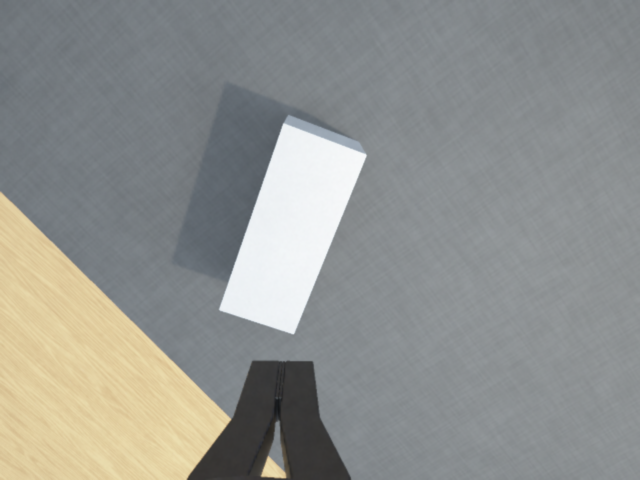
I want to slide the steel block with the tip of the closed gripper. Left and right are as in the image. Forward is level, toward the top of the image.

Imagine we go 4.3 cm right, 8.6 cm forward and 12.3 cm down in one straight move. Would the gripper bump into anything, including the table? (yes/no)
no
